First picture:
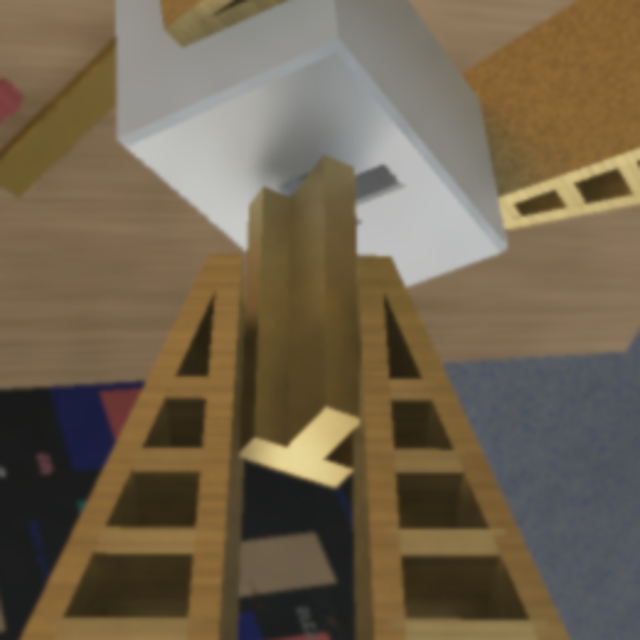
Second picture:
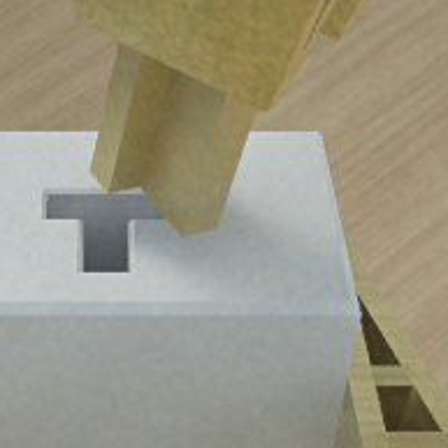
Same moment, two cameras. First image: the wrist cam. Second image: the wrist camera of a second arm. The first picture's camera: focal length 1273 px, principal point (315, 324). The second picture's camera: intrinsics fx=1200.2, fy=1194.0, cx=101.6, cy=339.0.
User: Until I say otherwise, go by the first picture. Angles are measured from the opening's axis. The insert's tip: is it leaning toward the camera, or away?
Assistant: away
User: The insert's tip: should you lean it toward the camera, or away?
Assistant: toward
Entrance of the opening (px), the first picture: (348, 194)
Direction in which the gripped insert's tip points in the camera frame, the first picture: [0.00, -0.76, 0.65]
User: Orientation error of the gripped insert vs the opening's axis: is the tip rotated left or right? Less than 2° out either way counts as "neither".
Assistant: Right
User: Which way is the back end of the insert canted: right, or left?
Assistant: It's canted left.
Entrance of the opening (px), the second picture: (106, 228)
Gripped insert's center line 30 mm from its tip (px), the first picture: (314, 408)
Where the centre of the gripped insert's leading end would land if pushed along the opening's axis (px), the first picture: (312, 173)
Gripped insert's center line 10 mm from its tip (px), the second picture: (193, 107)
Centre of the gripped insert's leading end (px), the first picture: (314, 192)
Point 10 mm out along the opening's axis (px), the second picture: (106, 140)
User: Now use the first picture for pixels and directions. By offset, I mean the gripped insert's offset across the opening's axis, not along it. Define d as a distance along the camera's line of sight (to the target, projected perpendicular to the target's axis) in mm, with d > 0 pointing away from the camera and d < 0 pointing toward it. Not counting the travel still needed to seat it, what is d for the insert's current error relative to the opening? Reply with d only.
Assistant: -4.6
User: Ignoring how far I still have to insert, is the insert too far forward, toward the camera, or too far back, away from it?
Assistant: It's too far forward.
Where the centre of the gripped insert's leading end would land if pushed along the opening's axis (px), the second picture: (166, 217)
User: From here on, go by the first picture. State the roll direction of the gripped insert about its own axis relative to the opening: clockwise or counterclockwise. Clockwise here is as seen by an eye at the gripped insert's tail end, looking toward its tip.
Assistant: Counterclockwise
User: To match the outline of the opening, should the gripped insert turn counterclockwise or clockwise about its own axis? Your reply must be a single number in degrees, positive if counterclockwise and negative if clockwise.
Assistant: -30
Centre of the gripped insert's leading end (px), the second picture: (168, 195)
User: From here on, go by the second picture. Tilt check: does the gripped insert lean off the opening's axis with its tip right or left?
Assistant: Left
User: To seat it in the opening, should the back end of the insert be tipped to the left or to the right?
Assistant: left
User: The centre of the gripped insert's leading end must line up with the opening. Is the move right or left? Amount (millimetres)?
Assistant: Left, 5.7 mm
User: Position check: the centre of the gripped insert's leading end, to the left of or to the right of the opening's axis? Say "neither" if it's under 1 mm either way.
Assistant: Right
